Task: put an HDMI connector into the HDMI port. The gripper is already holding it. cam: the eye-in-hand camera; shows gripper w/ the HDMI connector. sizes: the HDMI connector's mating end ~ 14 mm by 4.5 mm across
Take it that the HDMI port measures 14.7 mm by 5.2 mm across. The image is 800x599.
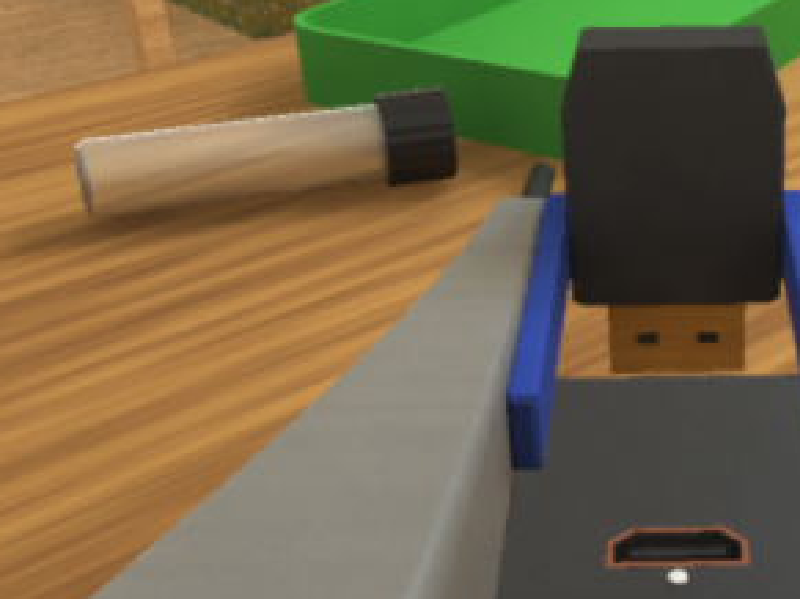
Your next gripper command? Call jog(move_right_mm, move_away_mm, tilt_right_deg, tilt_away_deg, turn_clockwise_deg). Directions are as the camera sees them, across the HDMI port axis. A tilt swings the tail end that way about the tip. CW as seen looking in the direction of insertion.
jog(-0.3, -0.1, 0, 0, 0)
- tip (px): [677, 362]
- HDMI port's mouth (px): [677, 546]
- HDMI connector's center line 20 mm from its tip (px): [674, 189]
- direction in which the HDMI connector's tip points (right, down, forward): [0.01, 0.89, 0.45]
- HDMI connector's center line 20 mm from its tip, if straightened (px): [675, 189]
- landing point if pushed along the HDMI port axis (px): [680, 546]
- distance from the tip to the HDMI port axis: 0 mm
